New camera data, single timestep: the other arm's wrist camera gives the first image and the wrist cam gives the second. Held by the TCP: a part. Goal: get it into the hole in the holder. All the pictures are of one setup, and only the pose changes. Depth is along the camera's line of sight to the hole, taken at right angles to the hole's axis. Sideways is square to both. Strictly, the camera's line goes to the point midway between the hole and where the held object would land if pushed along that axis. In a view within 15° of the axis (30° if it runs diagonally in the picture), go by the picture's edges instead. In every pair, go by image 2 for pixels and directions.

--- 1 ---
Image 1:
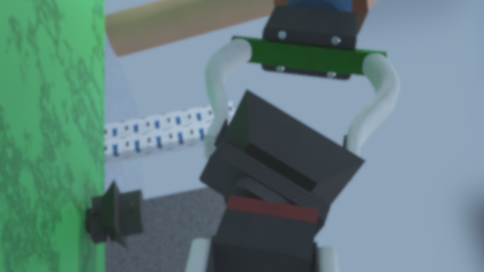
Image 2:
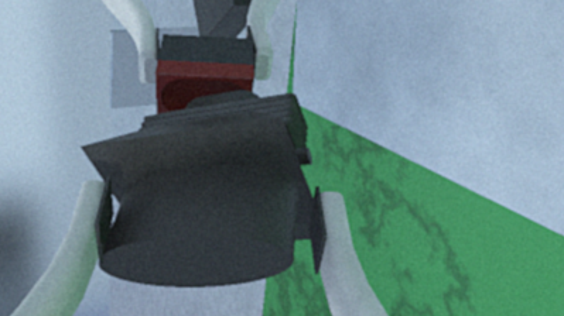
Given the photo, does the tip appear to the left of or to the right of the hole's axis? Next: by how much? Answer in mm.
Right, 8 mm
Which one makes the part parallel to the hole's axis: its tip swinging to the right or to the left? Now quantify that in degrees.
Left, 8°
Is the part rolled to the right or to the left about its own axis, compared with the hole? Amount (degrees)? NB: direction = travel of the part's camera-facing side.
Left, 22°
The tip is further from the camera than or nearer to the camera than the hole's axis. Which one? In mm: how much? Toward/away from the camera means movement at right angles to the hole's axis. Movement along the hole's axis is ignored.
Further, 1 mm
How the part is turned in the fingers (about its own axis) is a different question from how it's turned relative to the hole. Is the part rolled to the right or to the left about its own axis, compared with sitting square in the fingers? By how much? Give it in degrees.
Left, 23°

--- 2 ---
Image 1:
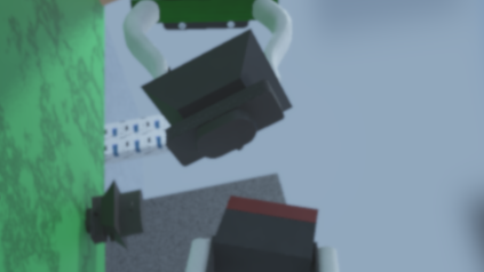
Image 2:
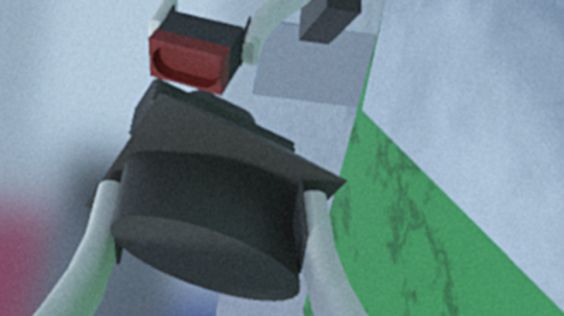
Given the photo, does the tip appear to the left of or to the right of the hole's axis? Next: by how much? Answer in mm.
Right, 19 mm
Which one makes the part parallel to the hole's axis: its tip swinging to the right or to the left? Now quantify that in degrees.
Right, 17°
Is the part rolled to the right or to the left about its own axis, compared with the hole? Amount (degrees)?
Right, 28°
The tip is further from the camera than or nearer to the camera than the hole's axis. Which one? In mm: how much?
Nearer, 21 mm
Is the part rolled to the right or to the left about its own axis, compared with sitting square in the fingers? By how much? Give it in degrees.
Right, 28°

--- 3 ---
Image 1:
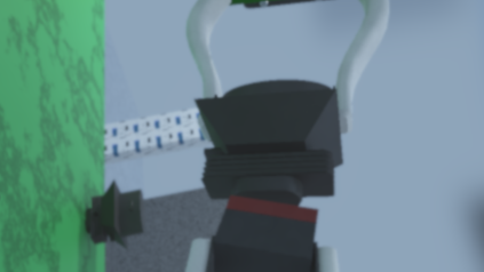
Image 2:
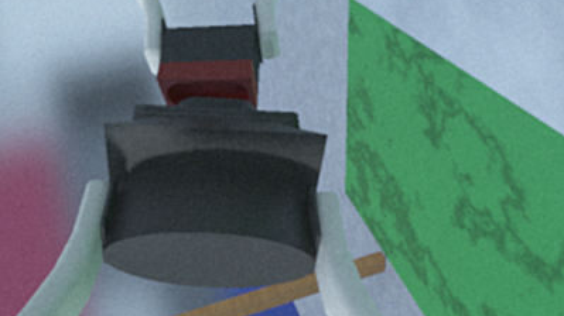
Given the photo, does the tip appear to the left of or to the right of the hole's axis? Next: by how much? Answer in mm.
Right, 4 mm
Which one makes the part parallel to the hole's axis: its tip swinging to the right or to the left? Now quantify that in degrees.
Right, 2°
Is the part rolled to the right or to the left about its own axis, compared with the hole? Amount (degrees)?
Right, 11°
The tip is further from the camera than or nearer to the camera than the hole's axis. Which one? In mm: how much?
Nearer, 2 mm
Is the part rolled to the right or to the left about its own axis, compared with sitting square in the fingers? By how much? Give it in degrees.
0°
